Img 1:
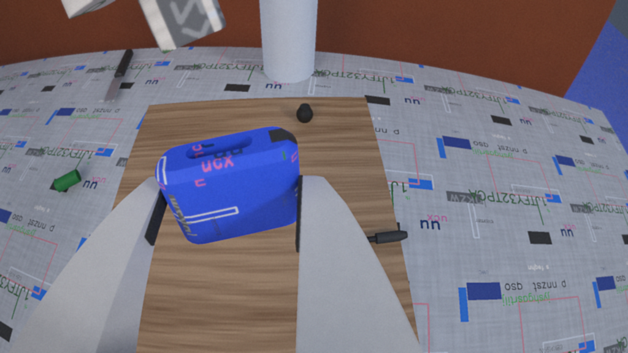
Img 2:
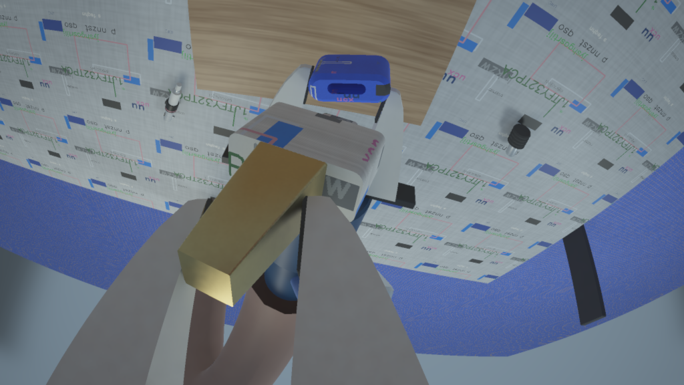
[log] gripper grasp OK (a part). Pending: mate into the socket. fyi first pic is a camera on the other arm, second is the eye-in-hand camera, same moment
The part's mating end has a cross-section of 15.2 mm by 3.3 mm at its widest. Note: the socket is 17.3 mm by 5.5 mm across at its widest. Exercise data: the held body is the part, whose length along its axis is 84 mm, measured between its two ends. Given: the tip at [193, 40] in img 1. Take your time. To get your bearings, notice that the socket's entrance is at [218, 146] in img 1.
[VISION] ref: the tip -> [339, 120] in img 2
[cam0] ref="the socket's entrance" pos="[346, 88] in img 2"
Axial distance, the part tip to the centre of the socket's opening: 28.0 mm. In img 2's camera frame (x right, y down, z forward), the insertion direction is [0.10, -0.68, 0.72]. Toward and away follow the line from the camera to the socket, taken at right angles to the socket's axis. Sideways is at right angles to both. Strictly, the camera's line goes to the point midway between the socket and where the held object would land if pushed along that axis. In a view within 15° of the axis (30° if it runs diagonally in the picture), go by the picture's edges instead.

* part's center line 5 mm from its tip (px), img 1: [184, 18]
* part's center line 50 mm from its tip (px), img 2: [279, 189]
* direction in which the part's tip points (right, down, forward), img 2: [0.31, -0.53, 0.79]
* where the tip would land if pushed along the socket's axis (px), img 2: [346, 88]
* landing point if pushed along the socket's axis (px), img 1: [218, 146]
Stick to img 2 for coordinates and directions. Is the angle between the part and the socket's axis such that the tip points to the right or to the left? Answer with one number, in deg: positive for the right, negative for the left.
14
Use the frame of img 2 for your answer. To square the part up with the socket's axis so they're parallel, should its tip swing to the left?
yes
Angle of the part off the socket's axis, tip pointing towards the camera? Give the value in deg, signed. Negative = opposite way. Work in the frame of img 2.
-6
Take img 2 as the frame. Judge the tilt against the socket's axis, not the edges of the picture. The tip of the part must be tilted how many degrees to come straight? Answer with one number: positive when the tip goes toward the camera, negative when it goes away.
+6°
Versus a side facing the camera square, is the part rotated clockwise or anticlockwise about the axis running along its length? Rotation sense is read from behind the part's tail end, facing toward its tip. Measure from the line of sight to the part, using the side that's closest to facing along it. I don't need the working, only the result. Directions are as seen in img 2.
anticlockwise
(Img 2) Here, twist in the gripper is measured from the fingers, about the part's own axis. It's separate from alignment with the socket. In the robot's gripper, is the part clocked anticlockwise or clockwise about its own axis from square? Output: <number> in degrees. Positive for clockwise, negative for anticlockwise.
12
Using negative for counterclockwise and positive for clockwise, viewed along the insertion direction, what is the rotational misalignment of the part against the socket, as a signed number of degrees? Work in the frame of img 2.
+10°
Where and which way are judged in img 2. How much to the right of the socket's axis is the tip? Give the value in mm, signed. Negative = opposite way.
0
